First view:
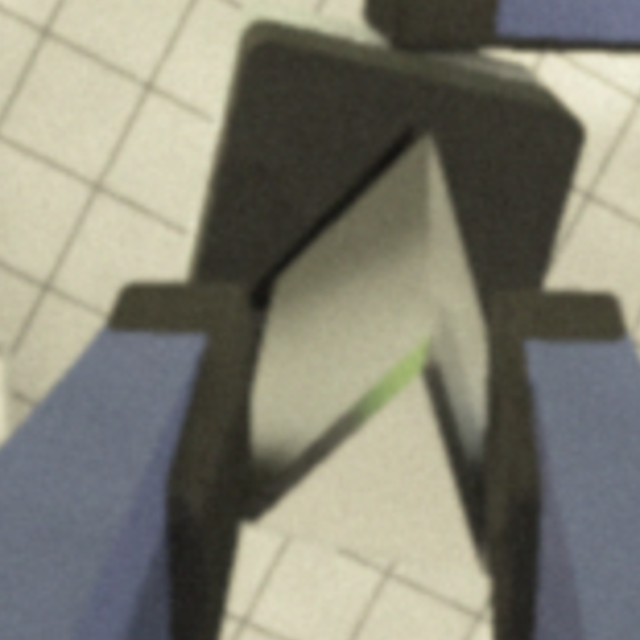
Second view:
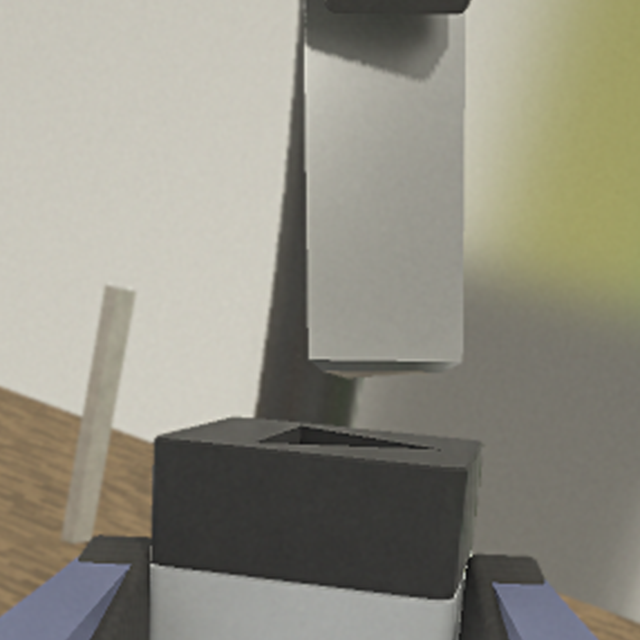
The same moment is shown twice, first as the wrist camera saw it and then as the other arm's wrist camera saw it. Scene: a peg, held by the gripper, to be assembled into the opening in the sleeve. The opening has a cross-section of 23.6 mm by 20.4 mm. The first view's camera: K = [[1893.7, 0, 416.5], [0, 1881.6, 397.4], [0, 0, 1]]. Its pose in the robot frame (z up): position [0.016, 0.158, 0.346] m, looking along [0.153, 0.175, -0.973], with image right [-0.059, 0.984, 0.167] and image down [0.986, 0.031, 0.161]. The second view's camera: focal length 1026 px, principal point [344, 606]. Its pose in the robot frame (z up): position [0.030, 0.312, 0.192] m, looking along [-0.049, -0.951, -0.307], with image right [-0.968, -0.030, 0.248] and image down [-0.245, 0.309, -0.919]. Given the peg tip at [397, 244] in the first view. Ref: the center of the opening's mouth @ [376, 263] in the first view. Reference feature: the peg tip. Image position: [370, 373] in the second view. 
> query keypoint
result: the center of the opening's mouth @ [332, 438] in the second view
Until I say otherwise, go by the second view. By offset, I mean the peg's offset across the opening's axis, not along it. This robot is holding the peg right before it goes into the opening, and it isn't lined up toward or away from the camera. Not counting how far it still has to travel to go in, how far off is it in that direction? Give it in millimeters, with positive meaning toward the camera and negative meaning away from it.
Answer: +0.9 mm
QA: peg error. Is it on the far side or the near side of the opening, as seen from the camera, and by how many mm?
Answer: Near side, 0.9 mm
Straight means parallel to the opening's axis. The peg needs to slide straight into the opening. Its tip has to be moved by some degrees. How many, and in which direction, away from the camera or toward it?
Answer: 6.2 degrees, away from the camera.
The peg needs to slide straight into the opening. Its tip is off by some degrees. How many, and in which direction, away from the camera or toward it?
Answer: 6.2 degrees, toward the camera.
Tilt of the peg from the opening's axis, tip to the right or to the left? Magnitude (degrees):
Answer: 5.0 degrees right
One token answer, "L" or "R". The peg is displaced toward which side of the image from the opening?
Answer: R
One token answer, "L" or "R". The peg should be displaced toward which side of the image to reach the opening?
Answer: L
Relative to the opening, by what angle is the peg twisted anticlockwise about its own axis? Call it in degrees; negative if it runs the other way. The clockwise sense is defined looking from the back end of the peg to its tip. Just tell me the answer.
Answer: -0.1
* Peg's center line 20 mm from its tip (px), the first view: [393, 327]
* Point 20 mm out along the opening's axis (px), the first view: [397, 326]
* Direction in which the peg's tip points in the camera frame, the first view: [0.01, -0.40, 0.91]
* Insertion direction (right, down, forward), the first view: [-0.11, -0.33, 0.94]
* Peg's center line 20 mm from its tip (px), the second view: [370, 199]
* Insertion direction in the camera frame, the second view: [-0.08, 0.96, 0.27]
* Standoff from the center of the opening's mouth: 8.2 mm
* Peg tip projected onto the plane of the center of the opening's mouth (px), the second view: [365, 442]
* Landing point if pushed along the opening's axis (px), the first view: [388, 222]
